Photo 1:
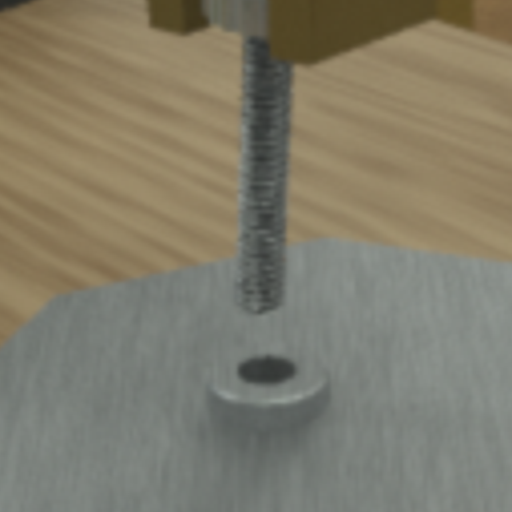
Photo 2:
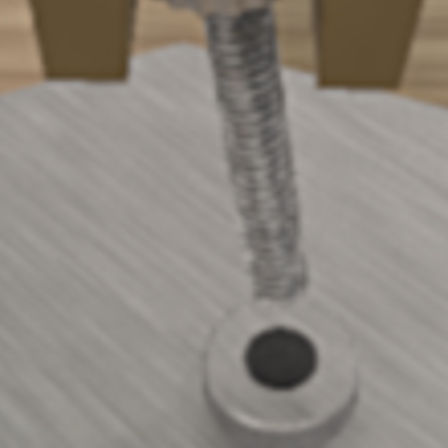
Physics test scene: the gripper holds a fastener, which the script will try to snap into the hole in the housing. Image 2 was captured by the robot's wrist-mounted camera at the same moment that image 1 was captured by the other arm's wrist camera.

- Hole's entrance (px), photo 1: [266, 370]
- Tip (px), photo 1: [259, 306]
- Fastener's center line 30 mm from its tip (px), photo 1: [267, 80]
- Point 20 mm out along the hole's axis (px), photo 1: [263, 224]
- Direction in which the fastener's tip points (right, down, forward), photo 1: [0.05, 0.78, 0.62]
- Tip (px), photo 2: [278, 285]
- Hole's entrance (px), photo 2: [280, 358]
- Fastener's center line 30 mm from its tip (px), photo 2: [242, 42]
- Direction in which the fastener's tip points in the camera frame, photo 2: [0.12, 0.82, 0.55]
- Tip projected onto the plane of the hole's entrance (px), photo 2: [278, 347]
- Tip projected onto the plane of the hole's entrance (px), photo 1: [261, 374]

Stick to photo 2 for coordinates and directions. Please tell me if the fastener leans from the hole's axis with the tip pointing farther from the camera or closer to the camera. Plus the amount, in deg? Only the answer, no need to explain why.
Closer, 1°

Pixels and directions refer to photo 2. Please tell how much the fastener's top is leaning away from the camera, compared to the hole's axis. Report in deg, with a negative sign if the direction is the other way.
+1

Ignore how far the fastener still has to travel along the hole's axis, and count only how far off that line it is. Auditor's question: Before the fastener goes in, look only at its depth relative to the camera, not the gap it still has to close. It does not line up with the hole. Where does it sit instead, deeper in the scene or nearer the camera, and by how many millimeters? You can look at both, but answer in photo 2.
Deeper in the scene, 1.2 mm

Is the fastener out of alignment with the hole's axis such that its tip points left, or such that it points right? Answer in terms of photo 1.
Left

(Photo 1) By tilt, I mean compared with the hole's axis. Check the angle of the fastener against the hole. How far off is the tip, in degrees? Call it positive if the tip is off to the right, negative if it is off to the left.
-3°
